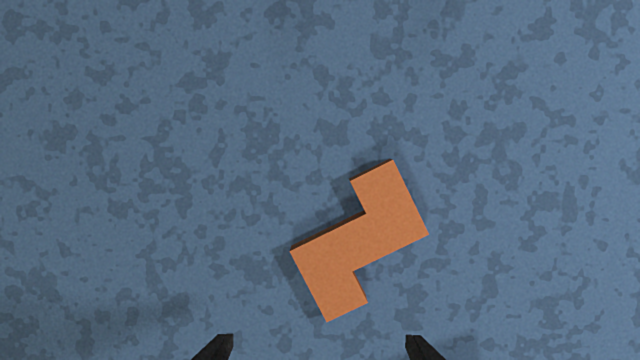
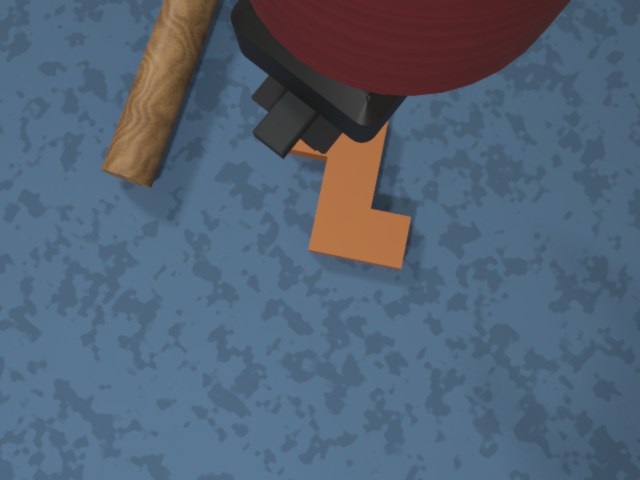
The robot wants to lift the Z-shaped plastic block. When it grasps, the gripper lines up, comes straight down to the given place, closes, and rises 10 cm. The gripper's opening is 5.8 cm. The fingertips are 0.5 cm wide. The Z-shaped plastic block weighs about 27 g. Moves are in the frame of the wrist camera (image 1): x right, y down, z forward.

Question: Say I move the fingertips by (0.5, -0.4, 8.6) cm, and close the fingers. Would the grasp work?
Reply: Yes.
